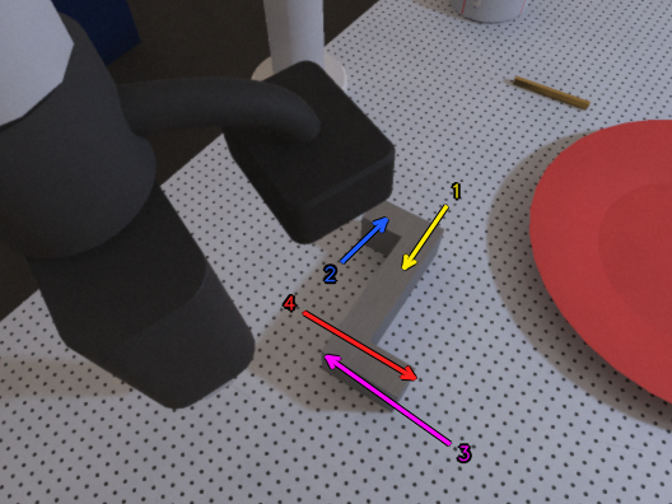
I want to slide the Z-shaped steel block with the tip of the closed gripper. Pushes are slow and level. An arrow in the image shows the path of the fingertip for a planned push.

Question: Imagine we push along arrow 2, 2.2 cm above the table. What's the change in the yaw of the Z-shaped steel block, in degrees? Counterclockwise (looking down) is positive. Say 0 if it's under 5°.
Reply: -12
